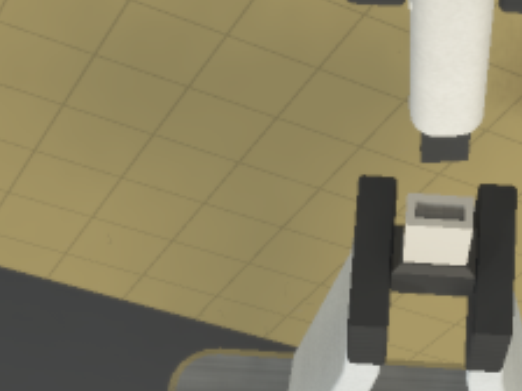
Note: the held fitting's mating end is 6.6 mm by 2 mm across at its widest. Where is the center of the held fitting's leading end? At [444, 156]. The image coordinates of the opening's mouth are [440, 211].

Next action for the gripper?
Swing the held fitting's back end 2.0 degrees right and 2.1 degrees toward the camera, pivoting on its tip. Twist it 7.5 degrees clockwise, as seen from its back end. Shift the held fitting 3.8 mm toward the camera. Then guide it straight in.
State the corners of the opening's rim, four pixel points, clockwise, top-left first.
[415, 201], [465, 204], [464, 220], [414, 217]
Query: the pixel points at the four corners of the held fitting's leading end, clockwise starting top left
[419, 151], [467, 148], [468, 160], [421, 163]
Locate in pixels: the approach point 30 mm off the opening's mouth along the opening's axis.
[452, 112]
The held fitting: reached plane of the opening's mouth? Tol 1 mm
No
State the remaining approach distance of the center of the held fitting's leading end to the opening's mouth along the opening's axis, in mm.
10.1 mm
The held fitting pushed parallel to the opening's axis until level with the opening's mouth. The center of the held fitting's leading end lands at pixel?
[440, 187]
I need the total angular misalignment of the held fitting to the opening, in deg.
2.9 degrees
